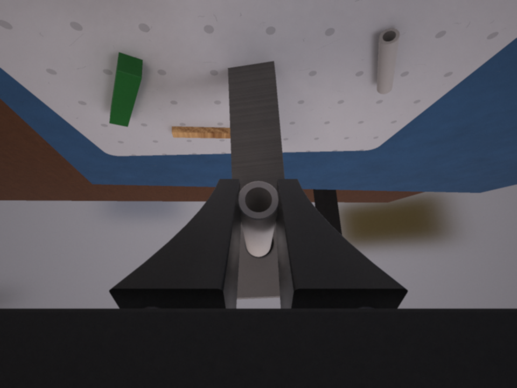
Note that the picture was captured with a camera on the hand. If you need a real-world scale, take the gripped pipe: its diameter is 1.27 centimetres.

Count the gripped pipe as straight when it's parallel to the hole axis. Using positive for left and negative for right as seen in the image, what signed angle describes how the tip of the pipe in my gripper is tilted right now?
8°
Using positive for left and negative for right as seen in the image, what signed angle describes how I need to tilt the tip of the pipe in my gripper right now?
-8°
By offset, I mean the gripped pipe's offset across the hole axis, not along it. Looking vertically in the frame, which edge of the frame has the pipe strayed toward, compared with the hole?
The bottom edge
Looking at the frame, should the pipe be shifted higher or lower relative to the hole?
Higher
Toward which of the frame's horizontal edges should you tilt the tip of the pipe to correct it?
Toward the top edge
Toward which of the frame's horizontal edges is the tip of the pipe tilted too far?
Toward the bottom edge
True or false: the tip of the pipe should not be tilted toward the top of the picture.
False
